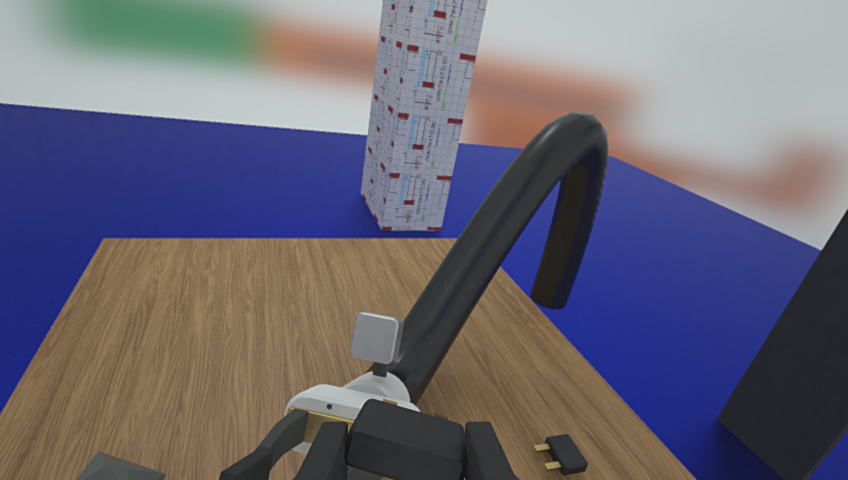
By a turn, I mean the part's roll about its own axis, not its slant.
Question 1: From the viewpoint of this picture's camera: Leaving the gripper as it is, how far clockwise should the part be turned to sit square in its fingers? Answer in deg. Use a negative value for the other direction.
-14.3
